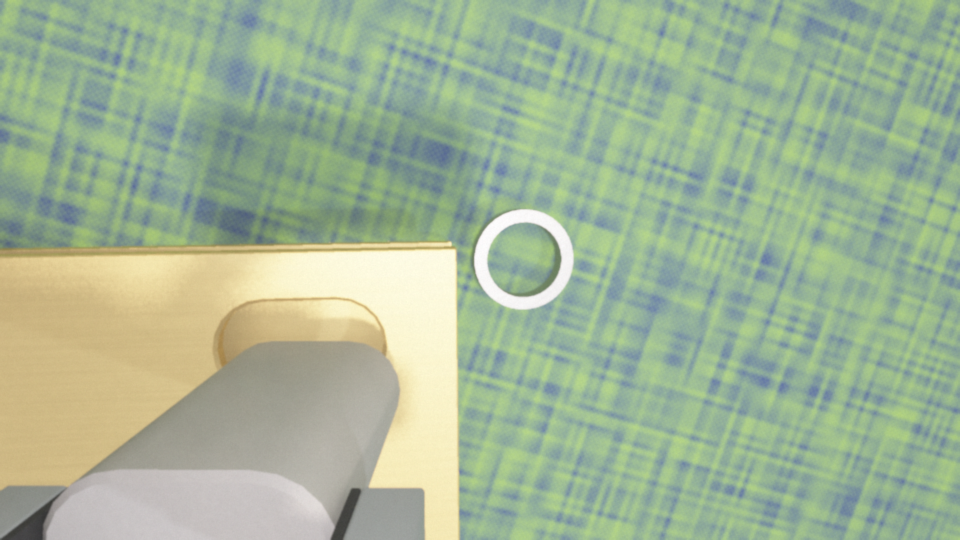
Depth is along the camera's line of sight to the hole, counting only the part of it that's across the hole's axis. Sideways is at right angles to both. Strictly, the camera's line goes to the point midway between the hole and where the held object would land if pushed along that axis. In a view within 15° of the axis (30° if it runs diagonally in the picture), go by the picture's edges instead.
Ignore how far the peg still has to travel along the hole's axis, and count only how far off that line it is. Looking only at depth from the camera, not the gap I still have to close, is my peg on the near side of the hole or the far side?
It's on the far side.
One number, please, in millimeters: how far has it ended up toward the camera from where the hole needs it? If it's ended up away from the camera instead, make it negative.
-4.1 mm
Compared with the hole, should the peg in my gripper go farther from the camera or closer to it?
It should go closer to the camera.
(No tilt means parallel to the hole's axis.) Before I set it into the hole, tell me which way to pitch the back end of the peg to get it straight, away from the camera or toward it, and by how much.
Toward the camera by 5°
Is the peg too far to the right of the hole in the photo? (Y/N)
Y
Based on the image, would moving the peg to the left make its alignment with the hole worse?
No
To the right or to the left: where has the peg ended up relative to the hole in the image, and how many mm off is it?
To the right, 6.8 mm
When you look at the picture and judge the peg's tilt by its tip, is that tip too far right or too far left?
The tip is too far right.
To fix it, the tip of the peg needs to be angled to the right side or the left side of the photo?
It needs to be angled to the left side.
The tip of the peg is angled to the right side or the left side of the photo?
It is angled to the right side.
